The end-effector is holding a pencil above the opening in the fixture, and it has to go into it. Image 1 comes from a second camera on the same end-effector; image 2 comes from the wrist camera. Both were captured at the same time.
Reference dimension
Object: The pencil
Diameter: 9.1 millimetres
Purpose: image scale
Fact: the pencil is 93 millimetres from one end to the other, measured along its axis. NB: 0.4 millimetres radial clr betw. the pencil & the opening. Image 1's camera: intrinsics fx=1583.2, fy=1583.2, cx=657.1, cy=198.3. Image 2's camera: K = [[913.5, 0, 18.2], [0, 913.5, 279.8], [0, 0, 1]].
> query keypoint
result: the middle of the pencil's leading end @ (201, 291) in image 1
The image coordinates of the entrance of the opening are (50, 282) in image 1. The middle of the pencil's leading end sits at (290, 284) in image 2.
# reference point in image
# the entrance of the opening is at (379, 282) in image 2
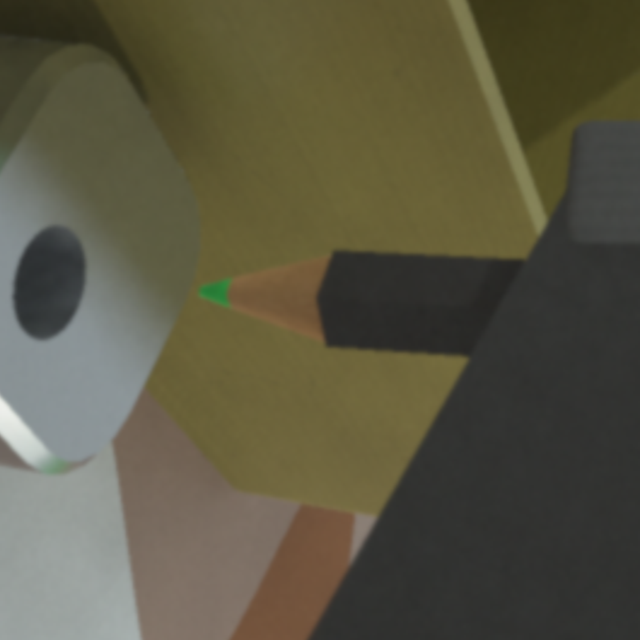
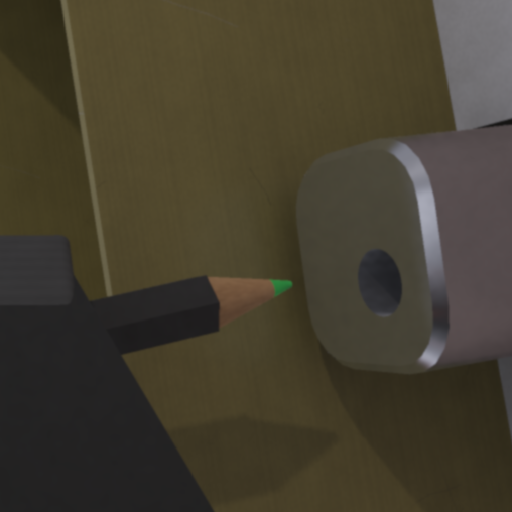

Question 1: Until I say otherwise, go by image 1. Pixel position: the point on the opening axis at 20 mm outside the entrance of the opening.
(262, 314)
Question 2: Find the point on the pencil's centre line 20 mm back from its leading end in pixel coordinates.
(418, 303)
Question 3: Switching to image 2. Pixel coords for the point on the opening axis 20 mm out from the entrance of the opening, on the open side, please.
(254, 301)
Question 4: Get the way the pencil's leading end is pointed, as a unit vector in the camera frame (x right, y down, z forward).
[0.96, -0.21, 0.21]
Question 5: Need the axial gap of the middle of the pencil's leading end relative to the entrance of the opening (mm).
12.8 mm
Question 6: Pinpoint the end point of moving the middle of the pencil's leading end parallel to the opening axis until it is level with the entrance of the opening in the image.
(368, 272)
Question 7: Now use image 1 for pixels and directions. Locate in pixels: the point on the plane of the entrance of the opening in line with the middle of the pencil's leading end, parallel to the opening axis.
(70, 271)
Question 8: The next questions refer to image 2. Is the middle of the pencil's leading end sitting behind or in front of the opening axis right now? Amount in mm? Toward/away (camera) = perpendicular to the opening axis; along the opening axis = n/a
Behind, 2.1 mm
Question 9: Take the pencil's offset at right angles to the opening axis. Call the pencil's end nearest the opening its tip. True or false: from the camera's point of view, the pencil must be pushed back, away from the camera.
False
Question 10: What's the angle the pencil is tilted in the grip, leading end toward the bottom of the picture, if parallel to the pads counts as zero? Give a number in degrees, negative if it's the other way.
-5
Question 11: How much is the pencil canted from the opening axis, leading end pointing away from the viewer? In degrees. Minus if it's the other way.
-3
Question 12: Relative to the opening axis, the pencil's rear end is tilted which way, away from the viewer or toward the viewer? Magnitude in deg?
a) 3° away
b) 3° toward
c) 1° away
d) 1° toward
a
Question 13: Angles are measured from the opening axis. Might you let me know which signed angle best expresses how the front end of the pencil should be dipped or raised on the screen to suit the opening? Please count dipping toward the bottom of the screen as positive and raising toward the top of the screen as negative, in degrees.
+4°
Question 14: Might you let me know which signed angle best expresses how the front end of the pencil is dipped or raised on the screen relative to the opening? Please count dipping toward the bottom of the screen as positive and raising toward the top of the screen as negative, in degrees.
-4°
